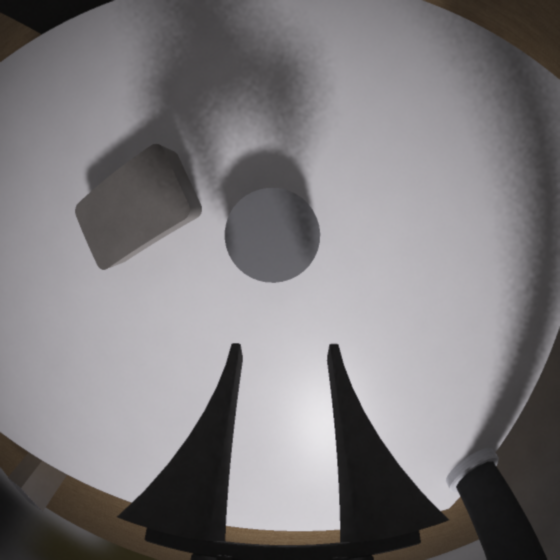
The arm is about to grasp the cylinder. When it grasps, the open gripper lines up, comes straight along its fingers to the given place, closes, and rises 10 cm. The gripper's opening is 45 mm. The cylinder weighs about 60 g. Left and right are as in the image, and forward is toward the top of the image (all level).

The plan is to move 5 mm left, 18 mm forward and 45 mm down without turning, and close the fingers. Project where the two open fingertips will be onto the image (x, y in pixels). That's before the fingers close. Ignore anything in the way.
[243, 292] and [311, 293]

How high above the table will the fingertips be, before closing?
21 mm

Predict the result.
The fingers miss it, and close on air.

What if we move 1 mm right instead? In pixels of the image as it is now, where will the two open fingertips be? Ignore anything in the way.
[243, 351] and [328, 351]

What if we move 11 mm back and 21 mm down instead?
[247, 349] and [320, 350]

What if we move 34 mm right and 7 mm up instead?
[308, 358] and [393, 355]

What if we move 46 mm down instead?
[252, 317] and [318, 317]

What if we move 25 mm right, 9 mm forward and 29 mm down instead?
[290, 314] and [361, 313]

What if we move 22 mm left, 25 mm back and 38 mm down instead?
[221, 353] and [285, 355]

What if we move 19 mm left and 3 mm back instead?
[207, 354] and [291, 357]

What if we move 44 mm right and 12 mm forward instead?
[328, 331] and [408, 328]
